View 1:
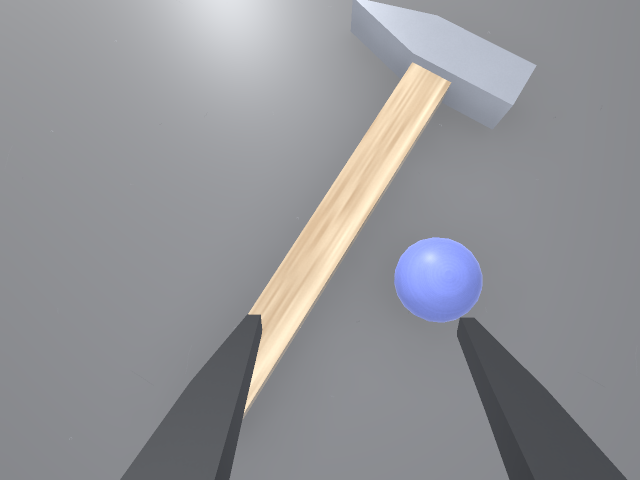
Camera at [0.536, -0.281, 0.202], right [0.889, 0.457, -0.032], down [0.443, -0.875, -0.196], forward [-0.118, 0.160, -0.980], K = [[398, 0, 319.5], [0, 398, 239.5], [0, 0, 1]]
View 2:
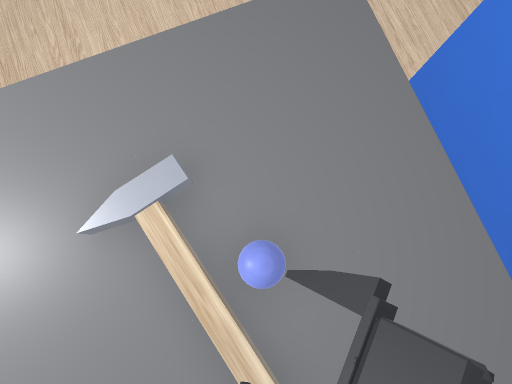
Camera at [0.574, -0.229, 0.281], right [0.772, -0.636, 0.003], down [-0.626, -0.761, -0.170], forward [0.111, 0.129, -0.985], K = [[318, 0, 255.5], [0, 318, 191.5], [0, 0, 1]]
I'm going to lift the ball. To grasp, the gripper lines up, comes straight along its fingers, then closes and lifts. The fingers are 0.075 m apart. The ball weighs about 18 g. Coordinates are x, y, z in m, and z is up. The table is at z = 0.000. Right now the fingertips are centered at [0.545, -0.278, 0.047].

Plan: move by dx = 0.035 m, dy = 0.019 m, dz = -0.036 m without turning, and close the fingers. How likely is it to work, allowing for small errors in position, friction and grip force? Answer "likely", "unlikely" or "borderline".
unlikely

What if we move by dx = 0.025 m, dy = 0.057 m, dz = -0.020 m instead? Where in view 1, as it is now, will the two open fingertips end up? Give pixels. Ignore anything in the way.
[377, 233] and [547, 235]

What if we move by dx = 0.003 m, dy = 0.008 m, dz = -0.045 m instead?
[290, 309] and [442, 311]

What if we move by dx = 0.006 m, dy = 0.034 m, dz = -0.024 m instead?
[318, 260] and [484, 261]

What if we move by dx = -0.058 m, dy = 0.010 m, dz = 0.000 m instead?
[148, 233] and [332, 235]

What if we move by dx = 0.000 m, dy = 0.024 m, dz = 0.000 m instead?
[290, 266] and [483, 268]

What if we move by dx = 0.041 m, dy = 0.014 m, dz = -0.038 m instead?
[366, 335] and [527, 338]

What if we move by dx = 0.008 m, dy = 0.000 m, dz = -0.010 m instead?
[283, 331] and [469, 334]
